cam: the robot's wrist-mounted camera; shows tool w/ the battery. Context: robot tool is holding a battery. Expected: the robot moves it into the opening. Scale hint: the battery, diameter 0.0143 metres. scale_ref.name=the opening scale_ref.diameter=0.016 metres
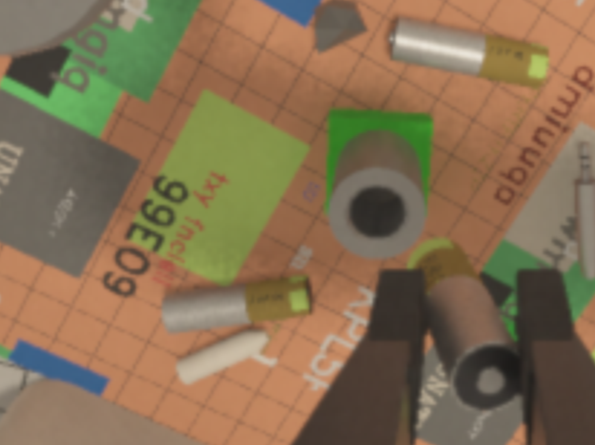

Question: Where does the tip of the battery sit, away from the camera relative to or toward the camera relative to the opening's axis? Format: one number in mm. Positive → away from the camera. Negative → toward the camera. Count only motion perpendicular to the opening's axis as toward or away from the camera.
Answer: -6.1
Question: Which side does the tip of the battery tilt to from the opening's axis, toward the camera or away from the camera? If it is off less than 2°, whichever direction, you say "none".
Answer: none
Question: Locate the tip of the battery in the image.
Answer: [437, 266]
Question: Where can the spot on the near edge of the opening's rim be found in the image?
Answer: [375, 188]
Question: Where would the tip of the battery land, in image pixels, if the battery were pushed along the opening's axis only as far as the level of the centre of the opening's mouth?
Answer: [427, 191]
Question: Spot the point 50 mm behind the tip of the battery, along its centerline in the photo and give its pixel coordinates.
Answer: [489, 378]
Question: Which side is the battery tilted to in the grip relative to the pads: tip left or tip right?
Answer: left
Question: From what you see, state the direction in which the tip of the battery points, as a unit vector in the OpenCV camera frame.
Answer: [-0.22, -0.33, 0.92]
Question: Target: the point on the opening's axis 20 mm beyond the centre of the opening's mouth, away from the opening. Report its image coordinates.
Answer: [376, 241]
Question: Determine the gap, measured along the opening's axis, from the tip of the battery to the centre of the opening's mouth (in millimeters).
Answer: 52.2 mm
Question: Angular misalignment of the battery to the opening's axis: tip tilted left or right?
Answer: left
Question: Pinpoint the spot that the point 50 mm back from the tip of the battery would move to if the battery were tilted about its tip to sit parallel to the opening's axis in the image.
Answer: [453, 382]
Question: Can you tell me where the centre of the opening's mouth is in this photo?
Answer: [377, 214]
